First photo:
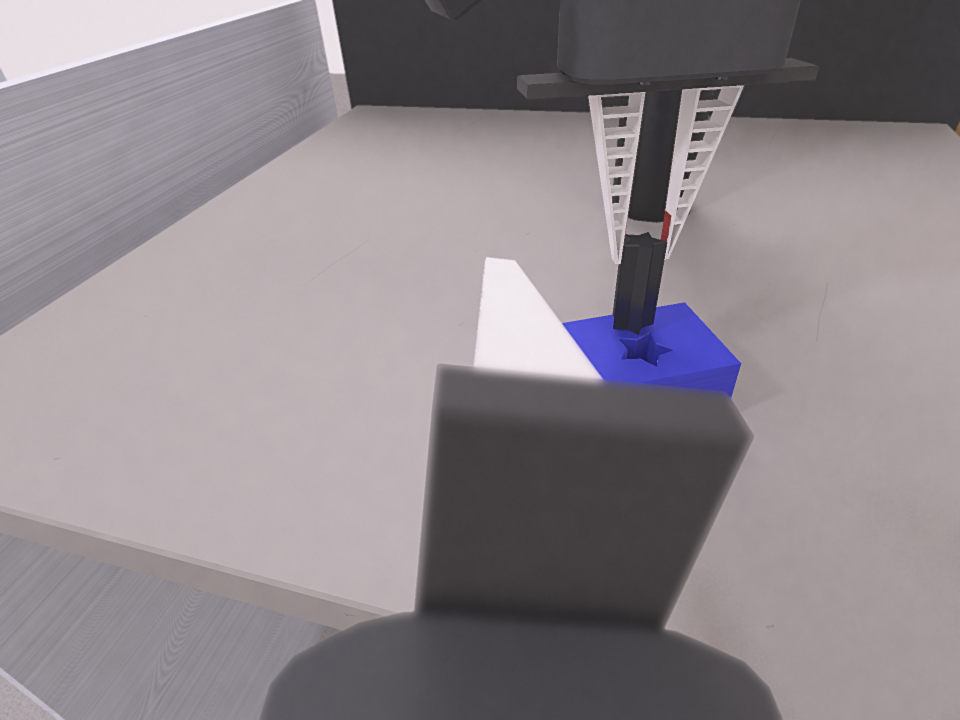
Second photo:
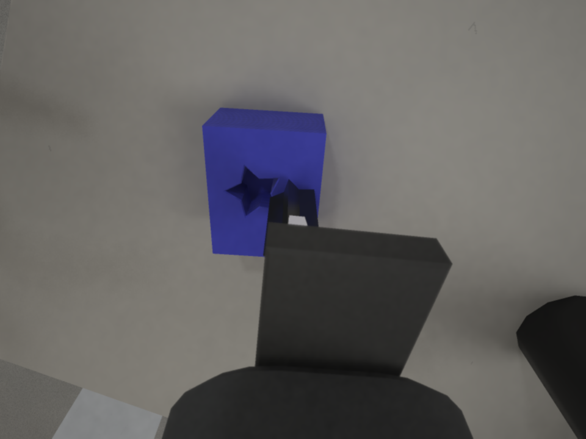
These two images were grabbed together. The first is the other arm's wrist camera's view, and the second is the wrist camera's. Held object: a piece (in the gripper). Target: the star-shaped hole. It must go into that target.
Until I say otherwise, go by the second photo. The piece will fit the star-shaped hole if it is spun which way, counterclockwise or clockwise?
counterclockwise
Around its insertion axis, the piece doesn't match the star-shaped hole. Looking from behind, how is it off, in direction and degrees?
Clockwise by 4°
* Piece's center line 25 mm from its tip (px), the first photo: x=636, y=285
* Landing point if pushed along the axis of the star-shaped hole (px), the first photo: x=630, y=326
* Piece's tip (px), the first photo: x=630, y=324
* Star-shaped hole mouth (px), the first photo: x=644, y=348
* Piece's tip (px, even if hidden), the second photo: x=293, y=199
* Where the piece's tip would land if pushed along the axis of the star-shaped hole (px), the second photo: x=293, y=197
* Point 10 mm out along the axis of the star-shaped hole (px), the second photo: x=251, y=201
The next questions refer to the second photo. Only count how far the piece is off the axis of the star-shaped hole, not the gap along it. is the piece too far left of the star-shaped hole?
no
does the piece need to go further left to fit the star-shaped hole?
yes
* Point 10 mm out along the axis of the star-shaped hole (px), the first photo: x=646, y=333
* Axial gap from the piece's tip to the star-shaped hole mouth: 1.6 mm
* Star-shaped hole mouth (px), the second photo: x=254, y=193
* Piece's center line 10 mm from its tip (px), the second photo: x=293, y=208
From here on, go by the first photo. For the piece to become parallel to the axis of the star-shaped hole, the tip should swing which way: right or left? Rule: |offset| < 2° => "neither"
neither
